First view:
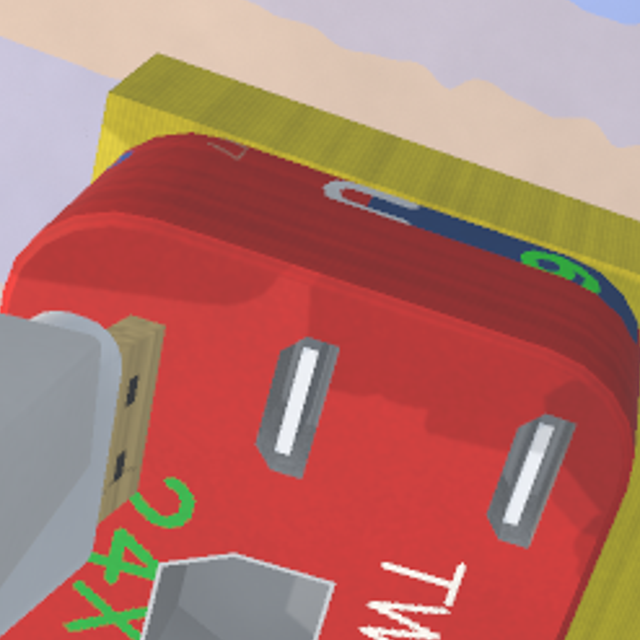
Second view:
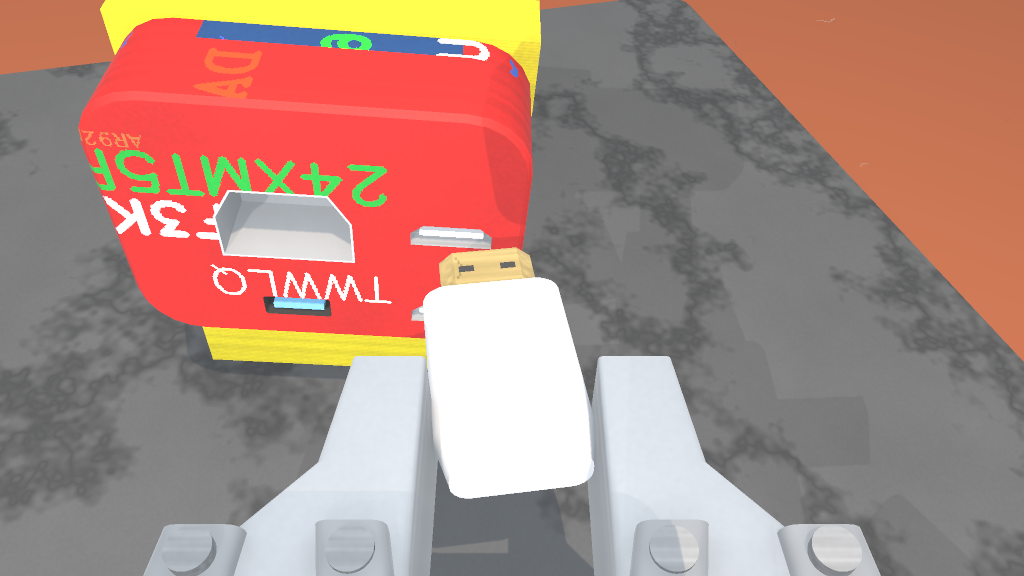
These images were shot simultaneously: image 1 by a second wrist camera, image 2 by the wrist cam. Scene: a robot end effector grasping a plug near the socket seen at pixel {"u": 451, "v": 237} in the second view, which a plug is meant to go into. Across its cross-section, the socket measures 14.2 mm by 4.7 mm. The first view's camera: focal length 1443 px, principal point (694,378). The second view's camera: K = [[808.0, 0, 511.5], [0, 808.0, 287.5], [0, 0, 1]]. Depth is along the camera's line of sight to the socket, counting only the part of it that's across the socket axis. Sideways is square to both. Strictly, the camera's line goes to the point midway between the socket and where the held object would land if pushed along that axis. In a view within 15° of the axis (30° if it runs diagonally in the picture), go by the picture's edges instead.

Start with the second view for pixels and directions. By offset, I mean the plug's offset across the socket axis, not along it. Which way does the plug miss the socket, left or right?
right

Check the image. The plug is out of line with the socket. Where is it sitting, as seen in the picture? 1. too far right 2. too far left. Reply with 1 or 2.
1

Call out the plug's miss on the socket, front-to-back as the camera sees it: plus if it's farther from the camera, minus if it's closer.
-11 mm

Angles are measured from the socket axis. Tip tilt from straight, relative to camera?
9° away from the camera.

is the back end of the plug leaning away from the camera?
no

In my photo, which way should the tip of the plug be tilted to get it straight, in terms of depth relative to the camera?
Toward the camera

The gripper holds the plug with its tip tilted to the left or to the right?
The tip is tilted to the left.

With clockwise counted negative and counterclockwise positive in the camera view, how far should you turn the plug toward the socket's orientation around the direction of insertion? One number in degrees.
-5°

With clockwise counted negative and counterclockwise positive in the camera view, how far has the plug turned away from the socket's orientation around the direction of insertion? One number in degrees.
+5°

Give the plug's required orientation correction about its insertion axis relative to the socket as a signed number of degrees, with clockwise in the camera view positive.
5°
